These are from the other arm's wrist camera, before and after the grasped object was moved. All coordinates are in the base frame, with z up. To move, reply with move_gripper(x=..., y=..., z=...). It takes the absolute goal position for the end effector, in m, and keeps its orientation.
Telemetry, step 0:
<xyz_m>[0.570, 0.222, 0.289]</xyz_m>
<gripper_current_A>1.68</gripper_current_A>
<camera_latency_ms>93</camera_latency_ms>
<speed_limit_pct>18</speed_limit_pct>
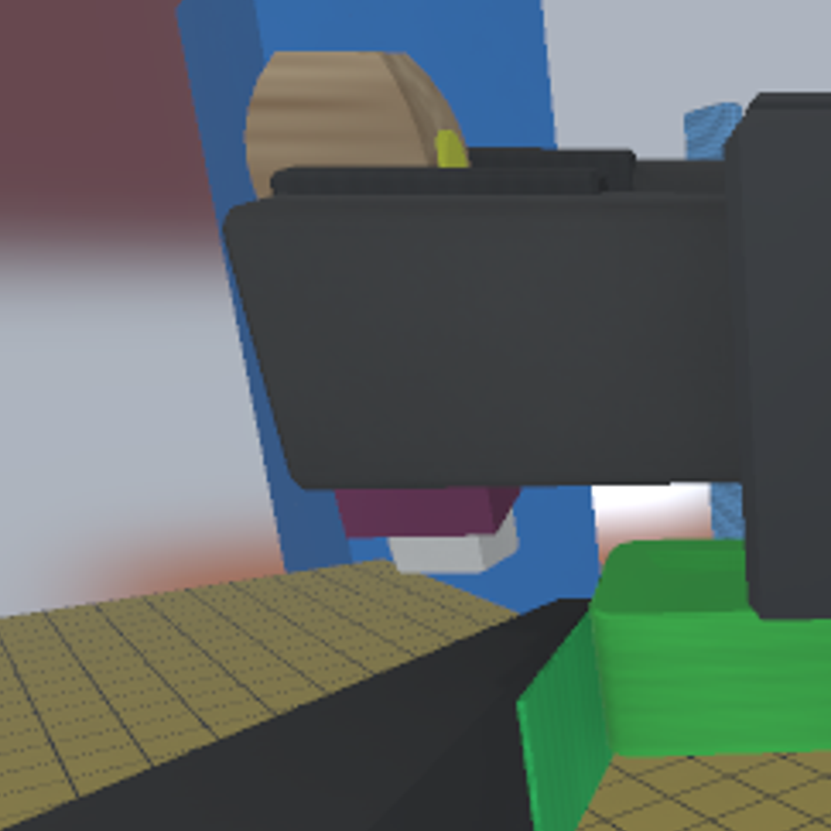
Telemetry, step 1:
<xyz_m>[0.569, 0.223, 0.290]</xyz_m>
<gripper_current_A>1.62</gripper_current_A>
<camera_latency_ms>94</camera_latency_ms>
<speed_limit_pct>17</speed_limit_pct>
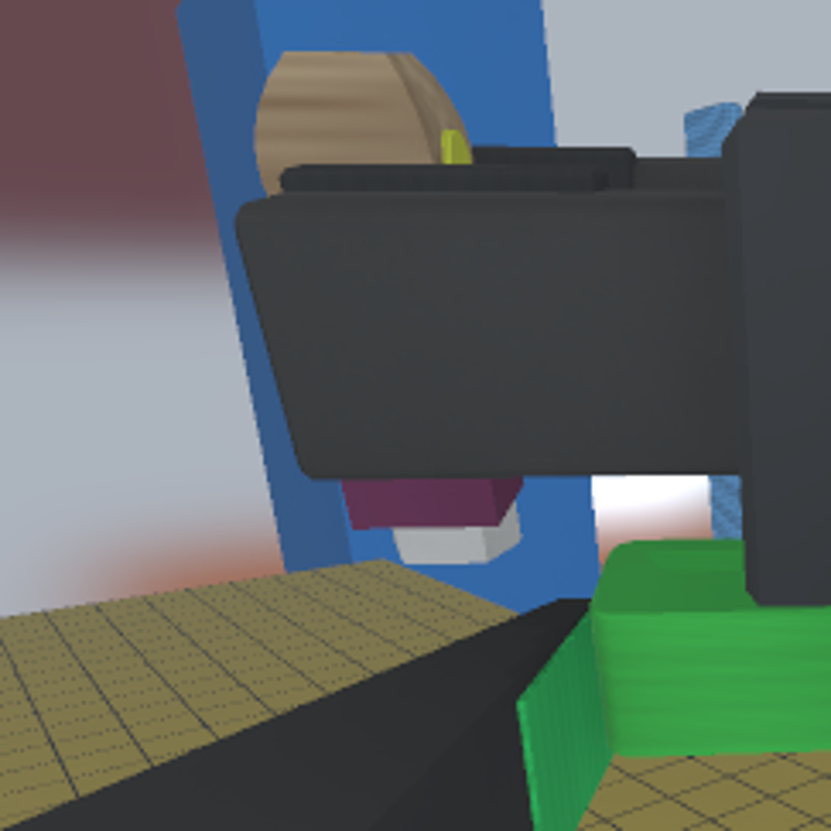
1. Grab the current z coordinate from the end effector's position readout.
0.290 m
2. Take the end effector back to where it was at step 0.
move_gripper(x=0.570, y=0.222, z=0.289)
